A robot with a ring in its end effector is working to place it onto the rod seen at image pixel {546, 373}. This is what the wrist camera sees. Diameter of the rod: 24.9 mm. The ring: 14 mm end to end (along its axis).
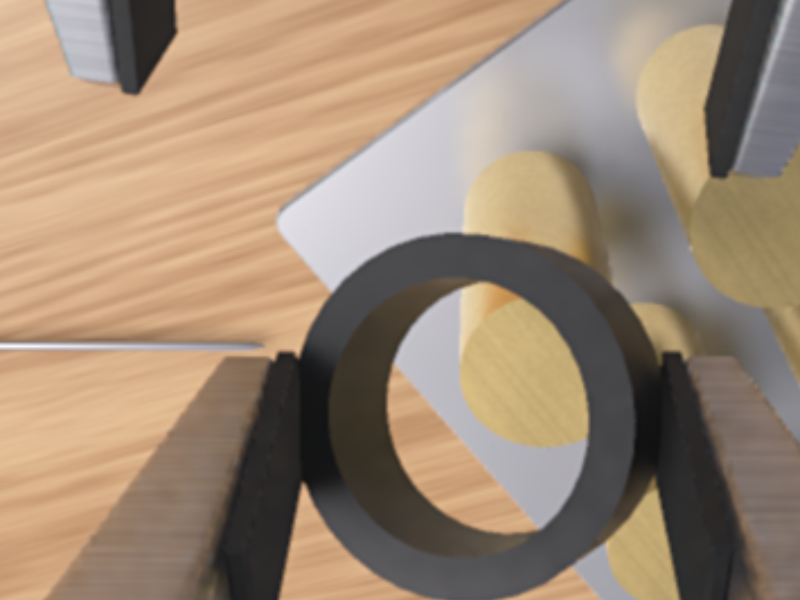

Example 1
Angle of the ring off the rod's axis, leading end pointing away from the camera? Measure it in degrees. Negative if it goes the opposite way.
27

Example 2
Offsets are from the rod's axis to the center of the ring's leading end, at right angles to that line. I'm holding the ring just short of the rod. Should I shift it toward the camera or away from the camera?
I should shift it away from the camera.

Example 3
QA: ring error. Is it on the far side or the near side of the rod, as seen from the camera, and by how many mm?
Near side, 17.3 mm

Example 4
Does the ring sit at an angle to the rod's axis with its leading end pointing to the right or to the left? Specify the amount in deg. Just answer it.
right, 19°

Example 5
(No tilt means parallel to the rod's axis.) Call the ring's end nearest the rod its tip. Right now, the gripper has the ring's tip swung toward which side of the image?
Right
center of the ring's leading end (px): x=501, y=407
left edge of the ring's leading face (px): x=353, y=414
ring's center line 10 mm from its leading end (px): x=467, y=415
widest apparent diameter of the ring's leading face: 334 px
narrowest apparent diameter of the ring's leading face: 311 px
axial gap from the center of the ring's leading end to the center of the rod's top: 37.4 mm
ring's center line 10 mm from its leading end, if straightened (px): x=503, y=458
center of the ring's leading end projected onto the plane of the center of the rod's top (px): x=497, y=265
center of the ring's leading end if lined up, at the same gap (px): x=562, y=533
